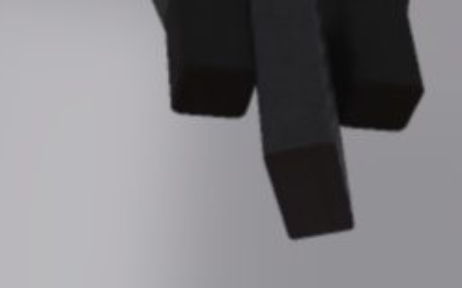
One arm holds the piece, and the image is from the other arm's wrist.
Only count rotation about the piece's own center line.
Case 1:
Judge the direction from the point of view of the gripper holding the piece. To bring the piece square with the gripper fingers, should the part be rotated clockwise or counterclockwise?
Counterclockwise
